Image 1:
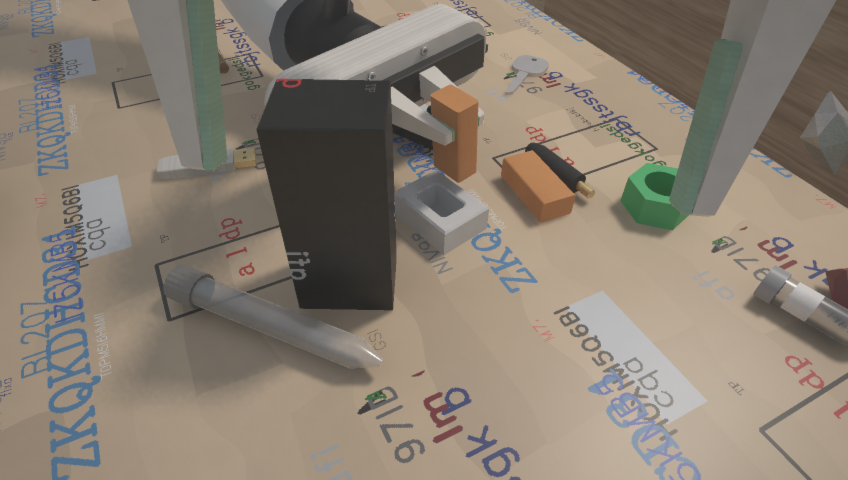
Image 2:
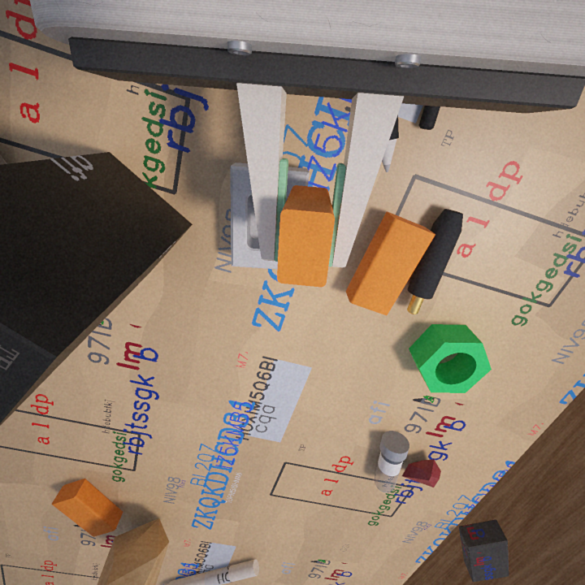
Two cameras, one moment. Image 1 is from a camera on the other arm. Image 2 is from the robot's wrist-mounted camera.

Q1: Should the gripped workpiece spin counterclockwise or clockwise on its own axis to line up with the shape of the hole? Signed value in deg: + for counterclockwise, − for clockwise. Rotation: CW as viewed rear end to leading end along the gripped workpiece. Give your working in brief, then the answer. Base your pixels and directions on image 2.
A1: Across its leading end, its midline runs from [290, 212] to [325, 215]
Matched to the hole, that would run from [290, 212] to [325, 215]
So it's rolled about 0°
So: 0

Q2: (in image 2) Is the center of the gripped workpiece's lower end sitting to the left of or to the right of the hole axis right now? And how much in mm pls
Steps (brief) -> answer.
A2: Leading end at [307, 214], hole at [266, 223]
Gap along the axis ≈ 8.2 mm
Pushed straight in, it lands at [306, 209]
Its miss has a component of 40.5 px right
Scale that way ≈ 2.49 px/mm
Offset = 40.5 / 2.49 = 16.3 mm
So: right, 16.3 mm

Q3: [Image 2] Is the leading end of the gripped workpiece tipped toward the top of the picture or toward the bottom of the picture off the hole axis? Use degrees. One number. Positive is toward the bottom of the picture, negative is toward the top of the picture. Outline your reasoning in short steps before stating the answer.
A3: Leading end at [307, 214]
30 mm back along its center line: [305, 236]
If it were straight, that would be at [313, 237]
The difference has a component of 1.0 px toward the top of the picture
At about 3.31 px/mm, that's 1.0 / 3.31 = 0.3 mm
Its rear end leans asin(0.3 / 30) = 1° that way, so its leading end points toward the bottom of the picture
So: 1

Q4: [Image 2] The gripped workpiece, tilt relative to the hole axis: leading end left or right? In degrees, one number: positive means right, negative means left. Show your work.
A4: Leading end at [307, 214]
30 mm back along its center line: [305, 236]
If it were straight, that would be at [313, 237]
The difference has a component of 7.6 px left
At about 3.41 px/mm, that's 7.6 / 3.41 = 2.2 mm
Its rear end leans asin(2.2 / 30) = 4° that way, so its leading end points right
So: 4

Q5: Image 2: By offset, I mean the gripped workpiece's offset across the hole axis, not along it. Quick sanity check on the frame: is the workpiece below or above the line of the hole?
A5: Above

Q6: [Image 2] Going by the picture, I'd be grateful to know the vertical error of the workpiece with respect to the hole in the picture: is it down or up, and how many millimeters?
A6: Up, 5.7 mm
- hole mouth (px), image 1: [440, 199]
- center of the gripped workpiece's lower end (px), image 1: [454, 168]
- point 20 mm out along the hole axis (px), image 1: [441, 168]
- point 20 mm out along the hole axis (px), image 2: [262, 238]
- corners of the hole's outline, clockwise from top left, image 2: [247, 194], [287, 197], [283, 251], [246, 248]
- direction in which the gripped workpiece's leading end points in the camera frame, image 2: [0.06, -0.44, 0.90]
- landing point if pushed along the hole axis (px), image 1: [454, 180]

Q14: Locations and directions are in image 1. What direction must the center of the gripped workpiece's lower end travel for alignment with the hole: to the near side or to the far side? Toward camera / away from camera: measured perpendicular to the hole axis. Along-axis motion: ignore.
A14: near side

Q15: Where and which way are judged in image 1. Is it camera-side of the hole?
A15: No.
